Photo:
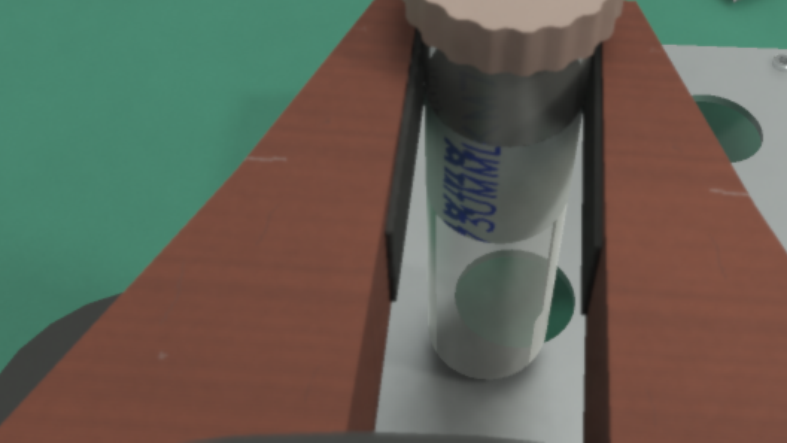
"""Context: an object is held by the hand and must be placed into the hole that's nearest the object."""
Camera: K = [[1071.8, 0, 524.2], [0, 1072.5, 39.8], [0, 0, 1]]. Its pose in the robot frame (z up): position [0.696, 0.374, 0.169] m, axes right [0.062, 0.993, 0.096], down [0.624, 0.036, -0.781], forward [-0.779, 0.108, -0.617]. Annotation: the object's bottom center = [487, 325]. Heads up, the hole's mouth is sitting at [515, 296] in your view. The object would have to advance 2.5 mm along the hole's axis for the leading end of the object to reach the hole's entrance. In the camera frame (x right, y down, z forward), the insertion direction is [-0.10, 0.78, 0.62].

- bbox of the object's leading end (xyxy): [434, 278, 540, 376]
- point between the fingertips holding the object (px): [509, 26]
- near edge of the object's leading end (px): [480, 376]
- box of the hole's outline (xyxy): [455, 249, 575, 347]
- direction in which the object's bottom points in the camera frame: [-0.06, 0.66, 0.75]
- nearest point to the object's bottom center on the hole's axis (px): [516, 285]
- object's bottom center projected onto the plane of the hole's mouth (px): [486, 337]

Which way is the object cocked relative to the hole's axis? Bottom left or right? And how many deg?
1° right

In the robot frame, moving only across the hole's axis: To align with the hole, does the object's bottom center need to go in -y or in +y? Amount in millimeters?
5 mm +y

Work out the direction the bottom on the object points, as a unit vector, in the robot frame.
[-0.17, 0.04, -0.98]

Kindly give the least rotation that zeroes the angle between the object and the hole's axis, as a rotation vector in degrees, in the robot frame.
[-3, -10, 0]

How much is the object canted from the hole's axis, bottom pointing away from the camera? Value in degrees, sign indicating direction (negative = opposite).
10

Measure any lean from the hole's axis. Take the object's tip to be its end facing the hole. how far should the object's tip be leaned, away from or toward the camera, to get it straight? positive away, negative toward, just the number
-10°

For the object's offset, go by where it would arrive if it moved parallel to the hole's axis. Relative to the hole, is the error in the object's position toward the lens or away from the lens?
Toward the lens

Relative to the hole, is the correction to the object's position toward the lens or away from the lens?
Away from the lens

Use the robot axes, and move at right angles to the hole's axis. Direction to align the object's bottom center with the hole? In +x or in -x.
-x
